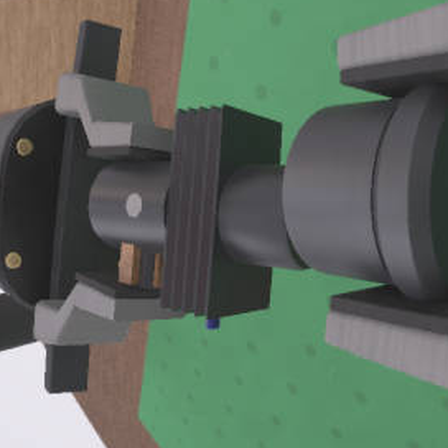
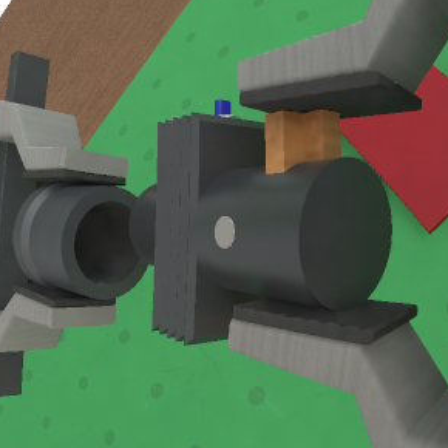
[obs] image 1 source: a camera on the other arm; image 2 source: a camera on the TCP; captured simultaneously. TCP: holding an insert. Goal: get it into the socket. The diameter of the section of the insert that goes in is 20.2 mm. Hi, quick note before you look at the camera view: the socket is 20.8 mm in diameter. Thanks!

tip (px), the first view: (312, 218)
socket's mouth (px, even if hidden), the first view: (340, 190)
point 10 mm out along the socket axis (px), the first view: (296, 188)
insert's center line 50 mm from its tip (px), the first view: (132, 204)
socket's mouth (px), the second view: (110, 243)
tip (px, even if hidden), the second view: (165, 225)
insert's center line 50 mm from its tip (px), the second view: (333, 233)
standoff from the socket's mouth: 12 mm
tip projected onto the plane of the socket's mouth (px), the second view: (133, 222)
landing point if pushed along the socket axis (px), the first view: (362, 222)
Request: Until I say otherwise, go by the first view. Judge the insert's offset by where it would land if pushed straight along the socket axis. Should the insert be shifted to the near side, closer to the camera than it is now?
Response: Yes
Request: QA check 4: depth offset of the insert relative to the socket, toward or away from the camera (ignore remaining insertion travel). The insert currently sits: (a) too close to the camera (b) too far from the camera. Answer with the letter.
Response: b
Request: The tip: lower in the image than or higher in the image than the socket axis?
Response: lower
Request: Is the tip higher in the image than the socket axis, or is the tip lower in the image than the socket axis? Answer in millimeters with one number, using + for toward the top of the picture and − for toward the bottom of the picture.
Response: -5
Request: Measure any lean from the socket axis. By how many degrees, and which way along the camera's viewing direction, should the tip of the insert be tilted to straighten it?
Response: 13° toward the camera
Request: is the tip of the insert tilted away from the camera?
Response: yes
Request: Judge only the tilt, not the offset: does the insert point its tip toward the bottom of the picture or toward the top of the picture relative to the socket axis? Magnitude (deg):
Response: up, 1°
